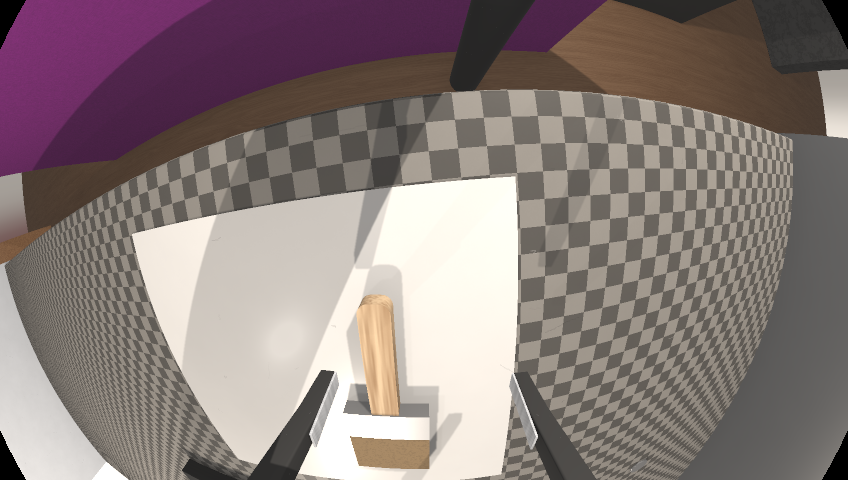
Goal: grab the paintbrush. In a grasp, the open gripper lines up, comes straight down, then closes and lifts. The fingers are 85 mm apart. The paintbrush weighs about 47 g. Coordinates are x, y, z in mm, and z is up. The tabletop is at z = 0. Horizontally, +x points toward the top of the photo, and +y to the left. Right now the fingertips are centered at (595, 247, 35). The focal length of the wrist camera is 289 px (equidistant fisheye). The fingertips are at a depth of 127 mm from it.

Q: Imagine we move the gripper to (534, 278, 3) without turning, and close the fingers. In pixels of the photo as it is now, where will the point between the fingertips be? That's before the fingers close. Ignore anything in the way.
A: (378, 413)

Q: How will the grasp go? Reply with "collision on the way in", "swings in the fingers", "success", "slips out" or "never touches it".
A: success

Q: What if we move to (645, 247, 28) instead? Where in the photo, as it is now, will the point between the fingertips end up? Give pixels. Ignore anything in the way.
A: (424, 283)

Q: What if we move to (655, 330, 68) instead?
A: (194, 288)

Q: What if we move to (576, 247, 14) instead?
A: (423, 383)
